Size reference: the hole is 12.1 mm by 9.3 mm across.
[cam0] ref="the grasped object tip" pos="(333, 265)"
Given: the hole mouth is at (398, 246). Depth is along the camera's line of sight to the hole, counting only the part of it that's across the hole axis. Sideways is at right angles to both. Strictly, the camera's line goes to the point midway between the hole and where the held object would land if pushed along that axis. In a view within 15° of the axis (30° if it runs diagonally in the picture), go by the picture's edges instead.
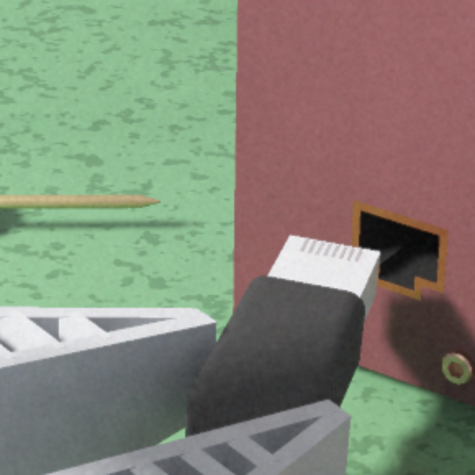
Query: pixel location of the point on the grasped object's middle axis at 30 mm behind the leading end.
(274, 385)

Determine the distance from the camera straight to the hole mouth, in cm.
25.4 cm

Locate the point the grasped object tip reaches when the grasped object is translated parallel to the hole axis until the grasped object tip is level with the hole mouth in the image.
(377, 234)

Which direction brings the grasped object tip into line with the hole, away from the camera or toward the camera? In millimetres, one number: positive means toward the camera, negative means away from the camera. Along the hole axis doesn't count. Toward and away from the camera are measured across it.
+1.8

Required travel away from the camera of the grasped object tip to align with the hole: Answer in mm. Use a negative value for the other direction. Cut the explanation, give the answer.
-1.8

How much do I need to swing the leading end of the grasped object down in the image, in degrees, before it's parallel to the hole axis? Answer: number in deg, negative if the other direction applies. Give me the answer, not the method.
+14

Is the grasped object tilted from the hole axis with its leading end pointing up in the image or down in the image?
up

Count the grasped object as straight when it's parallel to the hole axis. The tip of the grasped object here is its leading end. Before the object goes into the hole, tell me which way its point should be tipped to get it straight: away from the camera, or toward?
Toward

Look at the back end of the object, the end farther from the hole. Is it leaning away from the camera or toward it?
Toward it
